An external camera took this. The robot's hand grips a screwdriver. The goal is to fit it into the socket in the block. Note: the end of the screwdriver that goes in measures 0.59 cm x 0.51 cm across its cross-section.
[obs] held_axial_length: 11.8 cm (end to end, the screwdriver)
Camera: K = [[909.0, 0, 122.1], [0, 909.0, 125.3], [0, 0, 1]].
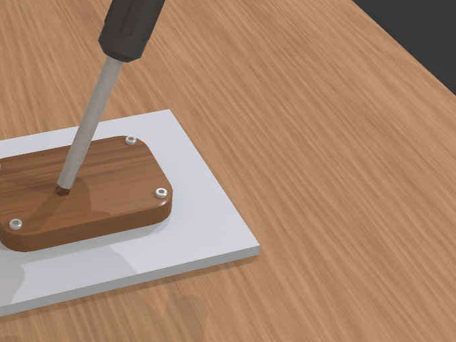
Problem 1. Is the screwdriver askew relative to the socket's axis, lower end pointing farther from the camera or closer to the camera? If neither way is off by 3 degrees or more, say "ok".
closer
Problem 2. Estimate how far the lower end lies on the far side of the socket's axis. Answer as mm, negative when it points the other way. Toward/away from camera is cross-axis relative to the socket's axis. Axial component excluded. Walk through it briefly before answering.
Lower end at [63, 186], socket at [62, 190]
Gap along the axis ≈ 2.4 mm
Pushed straight in, it lands at [64, 191]
Its miss has a component of 0.4 px closer to the camera
Scale that way ≈ 1.81 px/mm
Offset = 0.4 / 1.81 = 0.2 mm
Final answer: -0.2
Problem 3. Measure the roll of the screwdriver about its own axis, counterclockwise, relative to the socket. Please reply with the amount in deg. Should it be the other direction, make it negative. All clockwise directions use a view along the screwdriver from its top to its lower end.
-6
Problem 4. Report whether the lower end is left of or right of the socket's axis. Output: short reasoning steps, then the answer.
Lower end at [63, 186], socket at [62, 190]
Gap along the axis ≈ 2.4 mm
Pushed straight in, it lands at [64, 191]
Its miss has a component of 1.9 px right
Scale that way ≈ 2.8 px/mm
Offset = 1.9 / 2.8 = 0.7 mm
Final answer: right
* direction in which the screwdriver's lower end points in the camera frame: [-0.37, 0.89, 0.28]
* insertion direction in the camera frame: [-0.02, 0.81, 0.59]
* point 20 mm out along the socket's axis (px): [60, 146]
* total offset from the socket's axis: 0.7 mm
